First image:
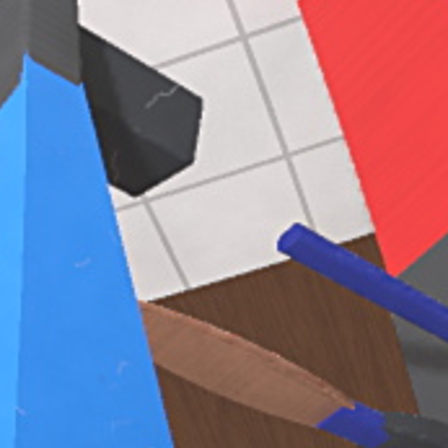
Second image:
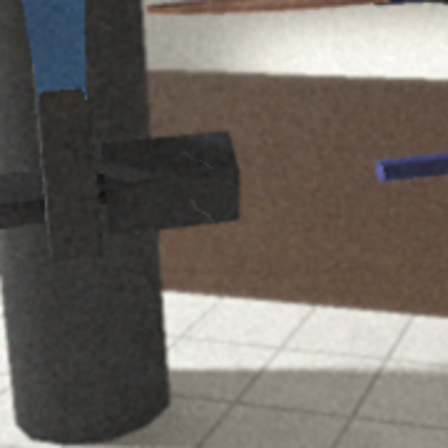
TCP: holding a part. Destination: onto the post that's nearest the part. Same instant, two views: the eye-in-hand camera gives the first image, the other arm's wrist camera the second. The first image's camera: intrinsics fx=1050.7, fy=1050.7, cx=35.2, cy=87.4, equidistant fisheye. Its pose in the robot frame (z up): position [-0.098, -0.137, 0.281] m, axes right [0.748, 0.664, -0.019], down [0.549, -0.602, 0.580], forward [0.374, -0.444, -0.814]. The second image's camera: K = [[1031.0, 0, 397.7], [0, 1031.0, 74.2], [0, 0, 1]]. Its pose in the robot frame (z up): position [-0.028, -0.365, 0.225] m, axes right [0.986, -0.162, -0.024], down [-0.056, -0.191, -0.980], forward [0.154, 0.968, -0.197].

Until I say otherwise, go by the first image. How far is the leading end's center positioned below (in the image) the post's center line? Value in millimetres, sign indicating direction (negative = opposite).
-2.5
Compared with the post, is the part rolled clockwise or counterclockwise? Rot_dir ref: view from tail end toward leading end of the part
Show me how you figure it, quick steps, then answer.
Across its leading end, its midline runs from [163, 183] to [175, 116]
Matched to the post, that would run from [173, 176] to [166, 124]
So it's rolled about 21° clockwise
Final answer: clockwise
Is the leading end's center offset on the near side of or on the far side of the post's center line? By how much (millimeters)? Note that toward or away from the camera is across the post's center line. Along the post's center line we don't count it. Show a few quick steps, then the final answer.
The first image: leading end at [169, 149], post at [289, 237]
The second image: leading end at [234, 174], post at [379, 171]
Let g be the gap along the axis, d the offset away from the first image's camera, and s the offset downward in the first image
s ≈ -2.5 mm
In the first image it looks 19.2 mm out along the axis: 0.83 g + 0.56 d + 0.01 s = 19.2
In the second image it looks -2.2 mm across the axis (down is positive): 0.97 d - 0.24 s = -2.2
Solving: g = 25.1 mm, d = -2.9 mm
Final answer: near side, 2.9 mm
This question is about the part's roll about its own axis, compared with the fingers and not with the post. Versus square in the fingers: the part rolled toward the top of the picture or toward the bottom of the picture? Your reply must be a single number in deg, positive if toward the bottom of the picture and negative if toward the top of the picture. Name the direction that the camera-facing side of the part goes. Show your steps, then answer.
Across its leading end, its midline runs from [163, 183] to [175, 116]
Square in the fingers, that would run from [173, 175] to [166, 125]
So it's rolled about 21° toward the bottom of the picture
Final answer: 21
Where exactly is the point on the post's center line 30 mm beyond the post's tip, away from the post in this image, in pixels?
[123, 145]
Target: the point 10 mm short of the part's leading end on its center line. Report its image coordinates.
[108, 114]
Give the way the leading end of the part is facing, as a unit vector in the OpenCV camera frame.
[0.83, 0.47, 0.31]
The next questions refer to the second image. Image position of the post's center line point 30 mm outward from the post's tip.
[208, 190]
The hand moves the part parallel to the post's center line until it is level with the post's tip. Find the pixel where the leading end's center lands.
[374, 159]
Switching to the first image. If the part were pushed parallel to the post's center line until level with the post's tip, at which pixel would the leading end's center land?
[307, 227]
